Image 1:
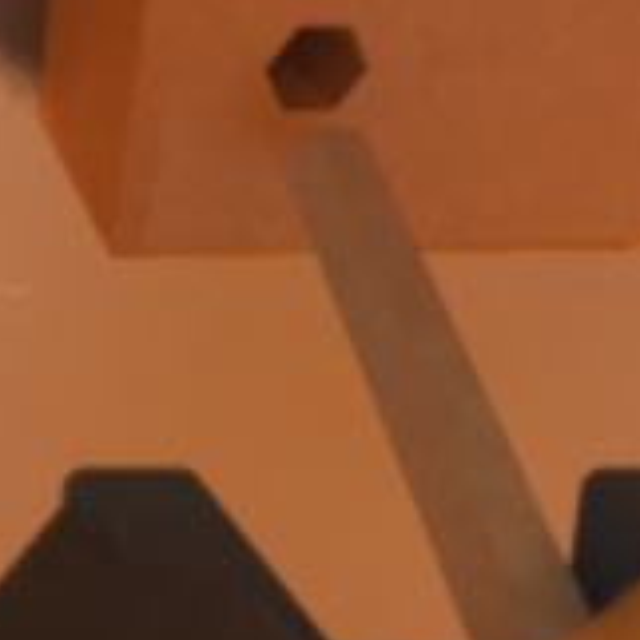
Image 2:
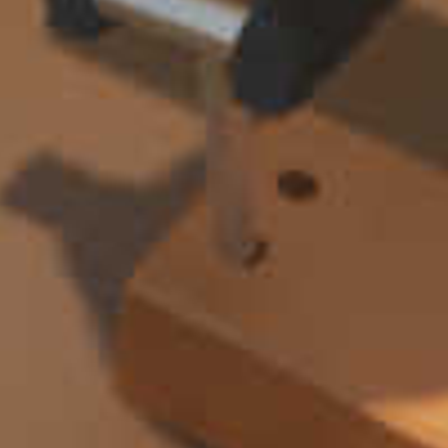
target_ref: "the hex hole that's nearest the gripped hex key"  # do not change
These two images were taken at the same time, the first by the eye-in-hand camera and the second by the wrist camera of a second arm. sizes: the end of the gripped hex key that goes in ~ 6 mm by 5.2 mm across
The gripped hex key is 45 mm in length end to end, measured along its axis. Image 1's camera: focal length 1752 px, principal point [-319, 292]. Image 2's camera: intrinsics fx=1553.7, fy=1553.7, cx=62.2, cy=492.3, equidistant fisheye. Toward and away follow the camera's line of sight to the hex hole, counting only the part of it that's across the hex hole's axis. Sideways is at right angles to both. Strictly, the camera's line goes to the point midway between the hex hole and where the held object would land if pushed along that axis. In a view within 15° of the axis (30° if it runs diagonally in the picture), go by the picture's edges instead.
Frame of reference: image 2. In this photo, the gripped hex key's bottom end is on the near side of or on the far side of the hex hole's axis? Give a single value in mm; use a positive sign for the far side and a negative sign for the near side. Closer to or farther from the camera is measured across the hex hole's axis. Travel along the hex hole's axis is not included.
-4

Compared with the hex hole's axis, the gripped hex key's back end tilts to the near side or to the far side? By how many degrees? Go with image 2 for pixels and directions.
9° to the near side

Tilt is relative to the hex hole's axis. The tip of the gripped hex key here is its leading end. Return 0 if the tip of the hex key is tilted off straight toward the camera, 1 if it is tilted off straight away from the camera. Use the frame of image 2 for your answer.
1

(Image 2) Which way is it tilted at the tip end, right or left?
right
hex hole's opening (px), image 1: [316, 68]
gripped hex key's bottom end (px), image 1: [325, 158]
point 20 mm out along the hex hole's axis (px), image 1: [449, 212]
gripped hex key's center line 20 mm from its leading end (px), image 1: [419, 376]
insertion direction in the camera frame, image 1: [-0.04, -0.49, 0.87]
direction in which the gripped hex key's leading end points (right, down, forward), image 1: [0.03, -0.64, 0.76]
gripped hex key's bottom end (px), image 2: [234, 248]
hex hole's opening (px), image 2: [247, 248]
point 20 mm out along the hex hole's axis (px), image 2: [265, 141]
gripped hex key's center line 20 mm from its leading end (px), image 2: [228, 153]
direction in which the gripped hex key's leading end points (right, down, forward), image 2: [0.12, 0.44, 0.89]
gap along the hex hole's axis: 4 mm
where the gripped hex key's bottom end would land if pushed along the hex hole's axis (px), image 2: [231, 268]
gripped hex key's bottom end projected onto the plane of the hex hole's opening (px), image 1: [304, 132]
